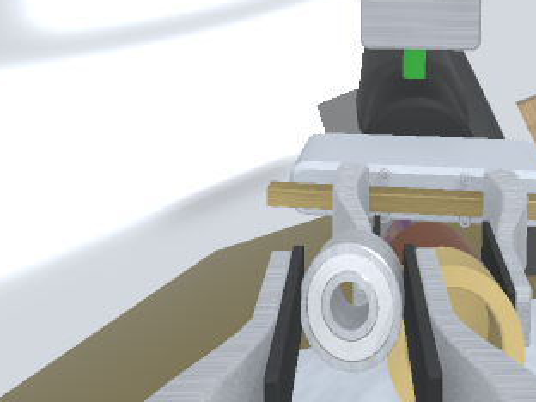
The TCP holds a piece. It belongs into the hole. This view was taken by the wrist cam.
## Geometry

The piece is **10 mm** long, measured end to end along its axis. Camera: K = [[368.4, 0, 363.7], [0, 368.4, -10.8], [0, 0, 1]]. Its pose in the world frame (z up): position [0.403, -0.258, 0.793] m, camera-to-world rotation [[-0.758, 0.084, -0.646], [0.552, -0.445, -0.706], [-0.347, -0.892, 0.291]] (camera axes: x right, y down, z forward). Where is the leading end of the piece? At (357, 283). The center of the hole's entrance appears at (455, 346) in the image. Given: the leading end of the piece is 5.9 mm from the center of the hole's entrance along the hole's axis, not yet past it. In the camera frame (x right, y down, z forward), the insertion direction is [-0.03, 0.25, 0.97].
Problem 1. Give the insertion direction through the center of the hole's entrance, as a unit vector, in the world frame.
[-0.59, -0.81, 0.07]
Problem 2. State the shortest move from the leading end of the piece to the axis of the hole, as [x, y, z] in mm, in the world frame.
[-14.9, 8.8, -23.5]
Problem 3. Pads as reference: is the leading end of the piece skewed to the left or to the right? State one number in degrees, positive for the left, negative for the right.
-10.4
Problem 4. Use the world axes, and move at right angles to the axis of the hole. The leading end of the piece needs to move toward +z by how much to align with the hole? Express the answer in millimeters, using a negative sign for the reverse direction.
-23.5
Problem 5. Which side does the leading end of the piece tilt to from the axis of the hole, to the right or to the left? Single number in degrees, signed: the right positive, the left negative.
9.4
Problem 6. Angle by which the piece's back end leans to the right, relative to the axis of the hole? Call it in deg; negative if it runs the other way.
-9.4
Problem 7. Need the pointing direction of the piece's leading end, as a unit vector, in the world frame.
[-0.70, -0.71, -0.04]
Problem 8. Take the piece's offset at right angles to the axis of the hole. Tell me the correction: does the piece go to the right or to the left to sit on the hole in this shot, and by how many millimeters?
To the right, 19.8 millimeters
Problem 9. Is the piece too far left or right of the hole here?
left
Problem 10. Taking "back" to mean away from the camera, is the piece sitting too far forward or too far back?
too far forward
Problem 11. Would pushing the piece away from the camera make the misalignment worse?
No
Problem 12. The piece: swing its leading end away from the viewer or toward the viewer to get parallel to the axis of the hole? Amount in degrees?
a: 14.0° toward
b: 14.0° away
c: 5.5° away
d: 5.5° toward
d
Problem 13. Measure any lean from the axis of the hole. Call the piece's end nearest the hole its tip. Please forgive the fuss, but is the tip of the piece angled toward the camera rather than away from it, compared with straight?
No
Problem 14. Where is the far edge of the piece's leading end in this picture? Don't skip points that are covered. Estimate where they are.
(368, 342)
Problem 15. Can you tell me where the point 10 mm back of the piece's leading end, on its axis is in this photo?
(349, 305)
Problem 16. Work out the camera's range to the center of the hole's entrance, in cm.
12.9 cm
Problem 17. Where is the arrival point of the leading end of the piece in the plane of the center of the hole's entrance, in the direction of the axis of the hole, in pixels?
(357, 271)
